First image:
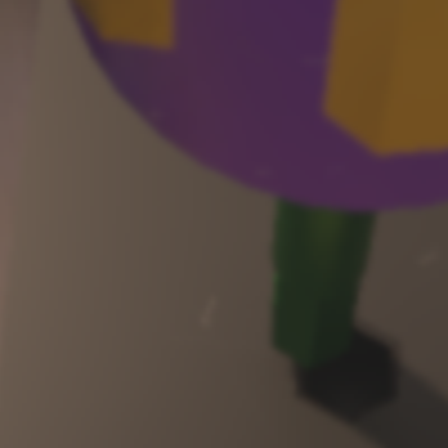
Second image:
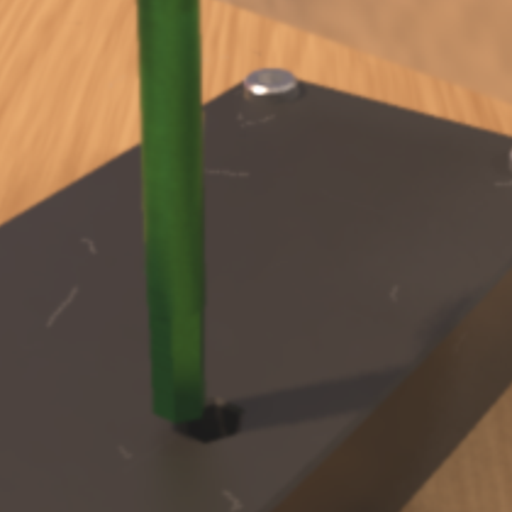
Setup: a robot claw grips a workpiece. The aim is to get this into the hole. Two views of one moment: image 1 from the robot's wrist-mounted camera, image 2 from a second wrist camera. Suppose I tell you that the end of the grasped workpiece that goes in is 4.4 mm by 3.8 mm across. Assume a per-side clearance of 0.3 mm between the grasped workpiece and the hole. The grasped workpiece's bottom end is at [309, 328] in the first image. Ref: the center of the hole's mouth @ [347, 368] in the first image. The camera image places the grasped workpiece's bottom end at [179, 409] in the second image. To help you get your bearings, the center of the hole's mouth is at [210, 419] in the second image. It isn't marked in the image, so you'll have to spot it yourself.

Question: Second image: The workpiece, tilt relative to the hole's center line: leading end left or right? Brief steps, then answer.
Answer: Leading end at [179, 409]
30 mm back along its center line: [169, 51]
If it were straight, that would be at [151, 62]
The difference has a component of 19.1 px right
At about 14.81 px/mm, that's 19.1 / 14.81 = 1.3 mm
Its top leans asin(1.3 / 30) = 2° that way, so its leading end points left
=> Left

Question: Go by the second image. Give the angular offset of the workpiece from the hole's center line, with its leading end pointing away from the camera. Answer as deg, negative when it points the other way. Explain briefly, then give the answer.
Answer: If it were straight, the workpiece would be seen about 50° from end-on
It's seen about 53° from end-on
Its top leans 53 - 50 = 3° away from the camera, so its leading end points toward the camera
=> -3

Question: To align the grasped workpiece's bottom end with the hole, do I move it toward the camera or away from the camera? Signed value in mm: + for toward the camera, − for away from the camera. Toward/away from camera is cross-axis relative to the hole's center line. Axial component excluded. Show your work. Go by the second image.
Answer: The second image: leading end at [179, 409], hole at [210, 419]
The first image: leading end at [309, 328], hole at [347, 368]
Let g be the gap along the axis, d the offset away from the second image's camera, and s the offset to the right in the second image
s ≈ -2.4 mm
In the second image it looks 0.9 mm out along the axis: 0.76 g + 0.65 d + 0.01 s = 0.9
In the first image it looks -1.8 mm across the axis (right is positive): 0.78 d + 0.63 s = -1.8
Solving: g = 1.5 mm, d = -0.4 mm
=> -0.4
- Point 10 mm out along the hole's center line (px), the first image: [345, 299]
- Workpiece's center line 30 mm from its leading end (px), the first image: [346, 59]
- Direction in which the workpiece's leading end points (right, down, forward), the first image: [-0.05, 0.54, 0.84]
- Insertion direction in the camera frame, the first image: [0.02, 0.54, 0.84]
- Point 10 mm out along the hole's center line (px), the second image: [203, 319]
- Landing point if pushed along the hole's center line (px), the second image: [180, 424]
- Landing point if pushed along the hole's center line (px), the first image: [310, 339]
